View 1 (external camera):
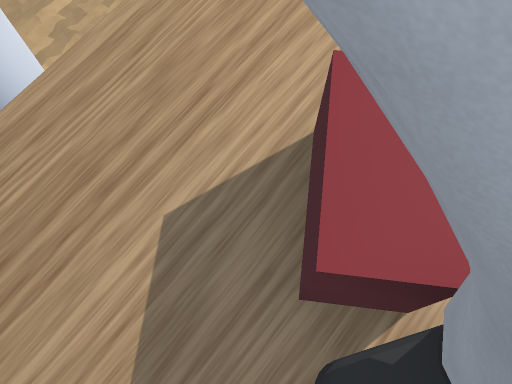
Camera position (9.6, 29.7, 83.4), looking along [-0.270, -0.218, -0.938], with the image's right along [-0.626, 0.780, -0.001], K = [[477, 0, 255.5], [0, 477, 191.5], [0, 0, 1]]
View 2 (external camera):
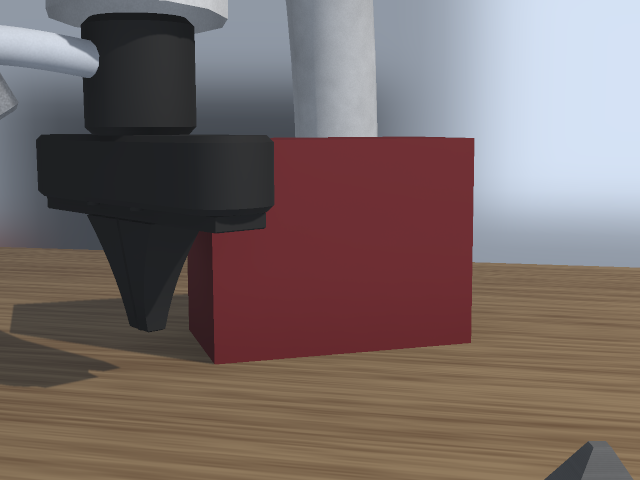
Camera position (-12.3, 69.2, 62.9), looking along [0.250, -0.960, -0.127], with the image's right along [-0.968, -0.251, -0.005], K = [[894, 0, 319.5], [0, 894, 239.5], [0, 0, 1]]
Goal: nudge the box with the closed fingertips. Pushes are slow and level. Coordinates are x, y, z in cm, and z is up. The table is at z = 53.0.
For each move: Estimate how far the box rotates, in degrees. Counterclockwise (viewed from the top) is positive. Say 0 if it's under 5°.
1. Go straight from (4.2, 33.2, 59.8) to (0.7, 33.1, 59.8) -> 17
